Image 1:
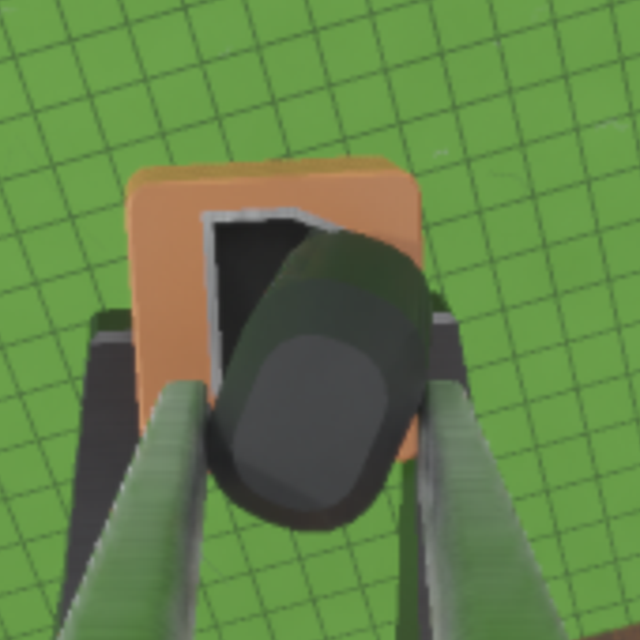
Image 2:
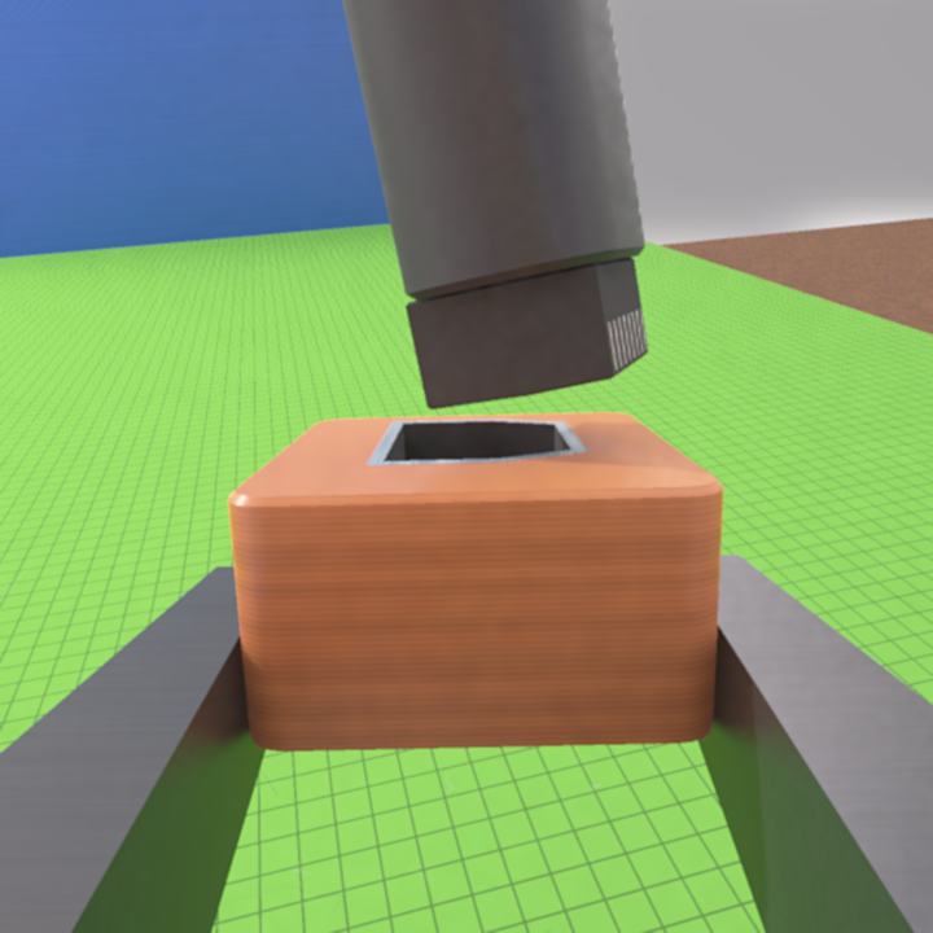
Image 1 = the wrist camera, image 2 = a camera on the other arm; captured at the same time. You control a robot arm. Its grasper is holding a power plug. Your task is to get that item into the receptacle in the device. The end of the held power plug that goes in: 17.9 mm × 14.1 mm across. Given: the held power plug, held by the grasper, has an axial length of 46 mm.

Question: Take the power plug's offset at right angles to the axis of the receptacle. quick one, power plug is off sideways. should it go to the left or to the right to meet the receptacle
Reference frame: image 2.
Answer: to the left
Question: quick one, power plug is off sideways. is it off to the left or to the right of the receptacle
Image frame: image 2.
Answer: to the right
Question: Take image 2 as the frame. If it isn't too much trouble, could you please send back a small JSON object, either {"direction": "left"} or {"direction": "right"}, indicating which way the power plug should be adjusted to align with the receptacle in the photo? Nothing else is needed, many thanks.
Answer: {"direction": "left"}
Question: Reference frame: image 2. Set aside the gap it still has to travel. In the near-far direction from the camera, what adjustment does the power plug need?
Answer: Move it farther from the camera.
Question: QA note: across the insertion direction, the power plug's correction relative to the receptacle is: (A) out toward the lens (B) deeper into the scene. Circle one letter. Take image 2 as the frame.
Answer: B
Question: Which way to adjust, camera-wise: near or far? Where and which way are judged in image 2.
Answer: Far.
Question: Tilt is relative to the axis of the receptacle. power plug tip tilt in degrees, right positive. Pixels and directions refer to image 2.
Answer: 10.1
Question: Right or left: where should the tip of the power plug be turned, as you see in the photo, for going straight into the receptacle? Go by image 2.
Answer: left
